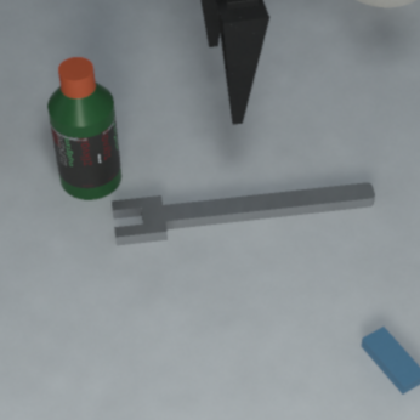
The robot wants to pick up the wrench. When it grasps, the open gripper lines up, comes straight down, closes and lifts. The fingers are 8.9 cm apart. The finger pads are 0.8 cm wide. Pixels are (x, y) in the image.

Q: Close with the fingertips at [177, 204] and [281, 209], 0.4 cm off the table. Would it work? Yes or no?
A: No
